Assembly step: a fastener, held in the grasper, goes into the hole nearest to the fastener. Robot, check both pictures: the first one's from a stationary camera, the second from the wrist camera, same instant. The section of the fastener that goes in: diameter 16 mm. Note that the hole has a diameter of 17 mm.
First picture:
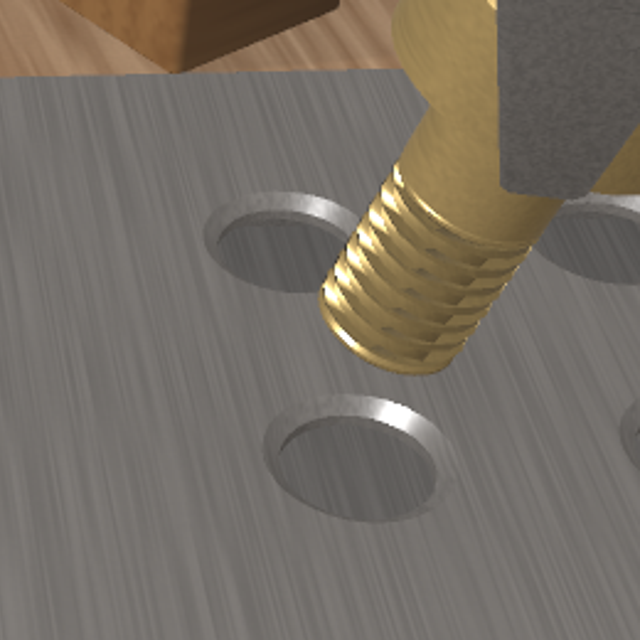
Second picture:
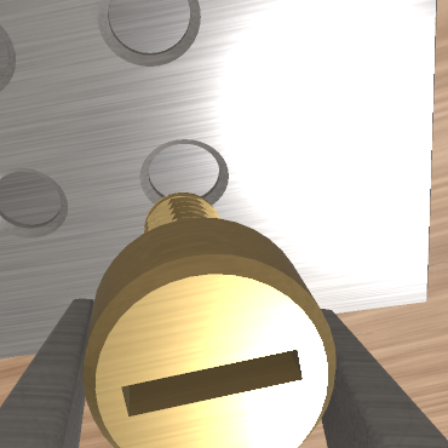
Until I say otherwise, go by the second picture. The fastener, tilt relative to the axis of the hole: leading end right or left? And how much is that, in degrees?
4° left
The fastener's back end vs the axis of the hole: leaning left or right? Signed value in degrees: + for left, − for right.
-4
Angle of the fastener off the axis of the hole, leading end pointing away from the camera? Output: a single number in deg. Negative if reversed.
+16
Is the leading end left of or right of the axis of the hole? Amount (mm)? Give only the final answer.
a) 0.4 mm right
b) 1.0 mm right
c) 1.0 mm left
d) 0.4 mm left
c
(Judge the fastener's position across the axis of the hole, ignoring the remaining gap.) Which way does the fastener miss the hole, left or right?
left
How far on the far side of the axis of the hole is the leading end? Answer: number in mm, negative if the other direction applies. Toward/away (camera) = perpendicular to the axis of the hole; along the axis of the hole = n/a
+0.3
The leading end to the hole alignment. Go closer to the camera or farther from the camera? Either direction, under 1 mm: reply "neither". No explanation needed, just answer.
neither
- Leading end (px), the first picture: [385, 324]
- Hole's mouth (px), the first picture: [359, 456]
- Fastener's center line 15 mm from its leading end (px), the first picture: [456, 216]
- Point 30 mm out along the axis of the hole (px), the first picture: [412, 228]
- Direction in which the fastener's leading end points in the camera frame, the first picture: [-0.27, 0.62, 0.74]
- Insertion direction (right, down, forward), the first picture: [0.00, 0.71, 0.70]
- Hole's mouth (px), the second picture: [184, 178]
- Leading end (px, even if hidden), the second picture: [182, 227]
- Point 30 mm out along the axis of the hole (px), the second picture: [189, 272]
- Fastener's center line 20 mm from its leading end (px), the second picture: [192, 277]
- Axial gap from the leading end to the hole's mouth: 17.3 mm
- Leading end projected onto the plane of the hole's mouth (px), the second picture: [180, 179]
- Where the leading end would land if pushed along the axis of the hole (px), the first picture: [356, 450]
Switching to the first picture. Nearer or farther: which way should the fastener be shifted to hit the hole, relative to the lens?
Nearer
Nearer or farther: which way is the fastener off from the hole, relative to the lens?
Farther
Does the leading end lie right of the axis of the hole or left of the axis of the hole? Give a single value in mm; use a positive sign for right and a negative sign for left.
-0.5
